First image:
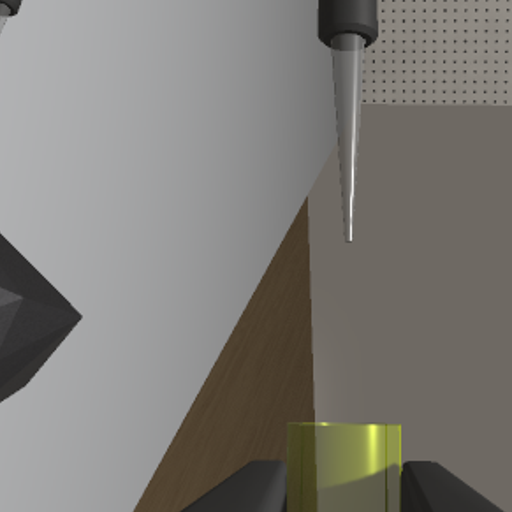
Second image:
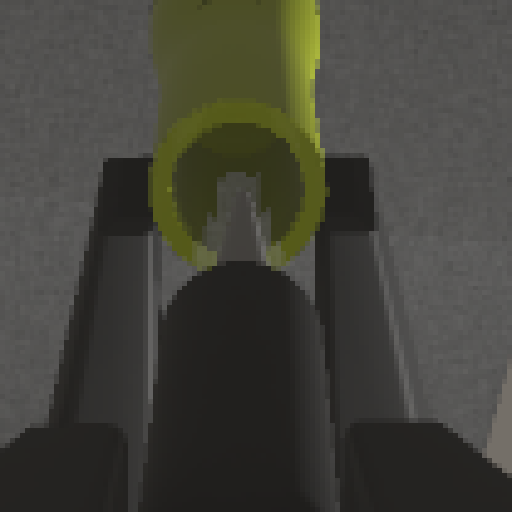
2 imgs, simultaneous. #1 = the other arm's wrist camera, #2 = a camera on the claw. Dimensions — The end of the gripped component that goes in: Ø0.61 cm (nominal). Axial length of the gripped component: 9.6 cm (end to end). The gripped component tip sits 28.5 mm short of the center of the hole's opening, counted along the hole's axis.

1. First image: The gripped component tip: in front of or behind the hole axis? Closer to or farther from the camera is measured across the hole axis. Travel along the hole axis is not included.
Behind

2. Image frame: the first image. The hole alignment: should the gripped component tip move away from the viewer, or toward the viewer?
Toward

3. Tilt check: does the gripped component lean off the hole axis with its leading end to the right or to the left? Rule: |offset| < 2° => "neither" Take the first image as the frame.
neither
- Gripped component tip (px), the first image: (348, 241)
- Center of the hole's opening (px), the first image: (344, 424)
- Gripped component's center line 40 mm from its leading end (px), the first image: (347, 22)
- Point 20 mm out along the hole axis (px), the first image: (345, 287)
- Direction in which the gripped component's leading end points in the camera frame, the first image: [0.00, 0.95, -0.32]
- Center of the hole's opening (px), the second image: (237, 189)
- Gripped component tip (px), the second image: (243, 196)
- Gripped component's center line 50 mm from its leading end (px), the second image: (240, 410)
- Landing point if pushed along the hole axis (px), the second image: (241, 113)
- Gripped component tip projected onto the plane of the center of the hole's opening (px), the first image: (347, 423)

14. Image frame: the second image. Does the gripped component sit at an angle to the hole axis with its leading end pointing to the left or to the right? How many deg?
Right, 1°

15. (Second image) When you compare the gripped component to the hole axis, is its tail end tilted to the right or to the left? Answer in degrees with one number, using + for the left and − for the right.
1
